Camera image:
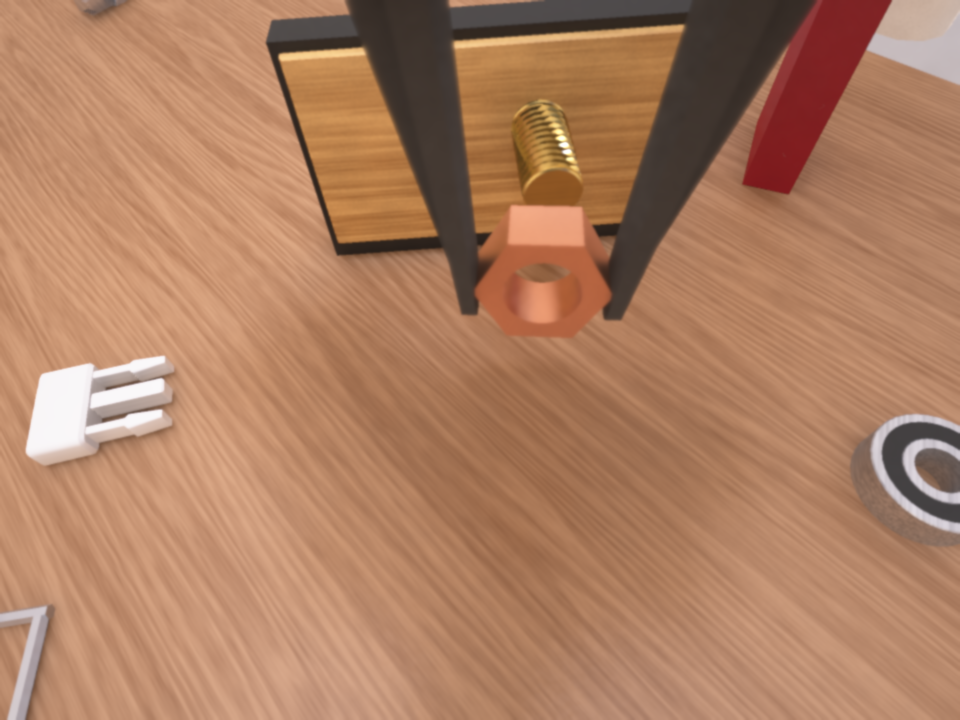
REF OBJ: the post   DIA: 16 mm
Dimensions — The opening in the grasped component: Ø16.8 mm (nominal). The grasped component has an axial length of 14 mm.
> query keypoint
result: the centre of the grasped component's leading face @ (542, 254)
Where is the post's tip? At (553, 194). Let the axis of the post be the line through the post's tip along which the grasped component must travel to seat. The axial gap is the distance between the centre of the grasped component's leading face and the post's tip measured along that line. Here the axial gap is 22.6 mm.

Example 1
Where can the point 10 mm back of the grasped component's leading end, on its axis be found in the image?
(542, 283)

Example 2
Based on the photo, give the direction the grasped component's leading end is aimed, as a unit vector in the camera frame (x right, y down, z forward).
[0.09, -0.75, 0.66]

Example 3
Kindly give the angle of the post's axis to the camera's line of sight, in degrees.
41

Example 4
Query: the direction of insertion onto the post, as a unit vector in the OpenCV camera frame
[-0.06, -0.83, 0.55]

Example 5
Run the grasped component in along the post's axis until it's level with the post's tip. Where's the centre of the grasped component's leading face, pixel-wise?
(530, 188)

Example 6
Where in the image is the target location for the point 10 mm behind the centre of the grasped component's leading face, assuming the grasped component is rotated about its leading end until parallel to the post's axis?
(548, 287)

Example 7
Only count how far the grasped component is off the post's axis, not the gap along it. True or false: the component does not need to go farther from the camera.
False

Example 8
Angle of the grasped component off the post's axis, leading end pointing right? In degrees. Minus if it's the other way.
6

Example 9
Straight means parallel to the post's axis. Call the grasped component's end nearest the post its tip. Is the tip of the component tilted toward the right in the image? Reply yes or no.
yes

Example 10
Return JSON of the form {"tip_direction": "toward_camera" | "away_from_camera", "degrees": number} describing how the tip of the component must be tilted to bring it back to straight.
{"tip_direction": "toward_camera", "degrees": 10}

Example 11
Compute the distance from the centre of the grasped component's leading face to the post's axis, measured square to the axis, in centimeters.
0.62

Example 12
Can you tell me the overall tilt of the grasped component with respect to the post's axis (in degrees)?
12
